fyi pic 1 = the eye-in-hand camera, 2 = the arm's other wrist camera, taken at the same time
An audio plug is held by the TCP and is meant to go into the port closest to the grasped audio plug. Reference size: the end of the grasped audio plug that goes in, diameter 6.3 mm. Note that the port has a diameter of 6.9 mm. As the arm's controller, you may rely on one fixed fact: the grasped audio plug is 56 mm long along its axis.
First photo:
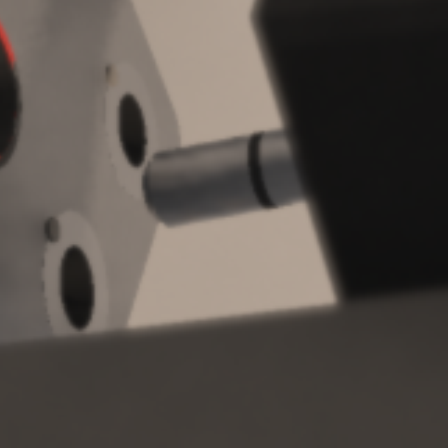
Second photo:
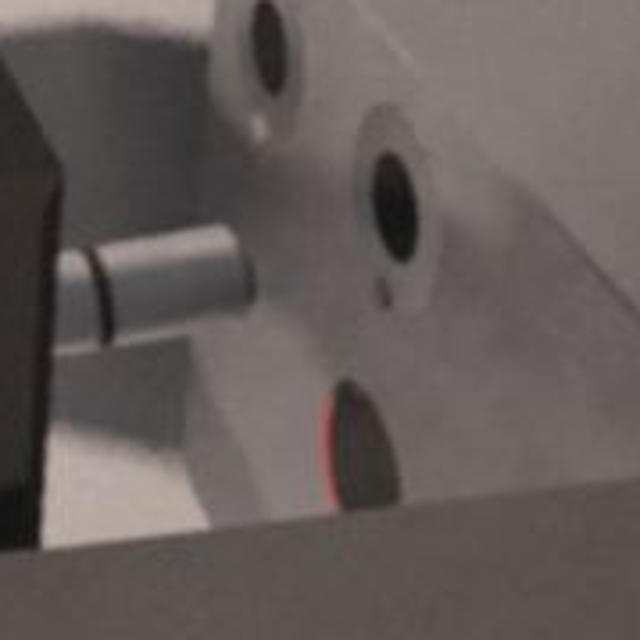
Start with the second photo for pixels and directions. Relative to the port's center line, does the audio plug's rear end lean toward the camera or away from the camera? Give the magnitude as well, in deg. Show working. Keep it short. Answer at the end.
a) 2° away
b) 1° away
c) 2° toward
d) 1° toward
If it were straight, the audio plug would be seen about 72° from end-on
It's seen about 74° from end-on
Its rear end leans 74 - 72 = 2° away from the camera, so its tip points toward the camera
=> a
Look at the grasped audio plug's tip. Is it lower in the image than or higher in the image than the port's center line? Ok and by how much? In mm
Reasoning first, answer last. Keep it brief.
Tip at (244, 272), port at (395, 207)
Gap along the axis ≈ 7.4 mm
Pushed straight in, it lands at (362, 255)
Its miss has a component of 43.3 px down in the image
Scale that way ≈ 16.35 px/mm
Offset = 43.3 / 16.35 = 2.6 mm
=> 2.6 mm lower
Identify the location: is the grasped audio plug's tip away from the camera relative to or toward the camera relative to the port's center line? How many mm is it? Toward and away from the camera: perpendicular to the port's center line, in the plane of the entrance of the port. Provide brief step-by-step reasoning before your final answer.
The second photo: tip at (244, 272), port at (395, 207)
The first photo: tip at (153, 191), port at (76, 287)
Let g be the gap along the axis, d the offset away from the second photo's camera, and s the offset downward in the second photo
s ≈ 2.6 mm
In the second photo it looks 9.2 mm out along the axis: 0.93 g + 0.37 d = 9.2
In the first photo it looks -6.8 mm across the axis (down is positive): -0.97 d - 0.24 s = -6.8
Solving: g = 7.4 mm, d = 6.4 mm
=> 6.4 mm away
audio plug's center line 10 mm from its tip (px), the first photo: (273, 168)
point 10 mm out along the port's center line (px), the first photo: (198, 269)
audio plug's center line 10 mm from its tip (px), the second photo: (85, 299)
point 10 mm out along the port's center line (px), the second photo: (228, 230)
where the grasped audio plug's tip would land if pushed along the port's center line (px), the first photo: (63, 205)
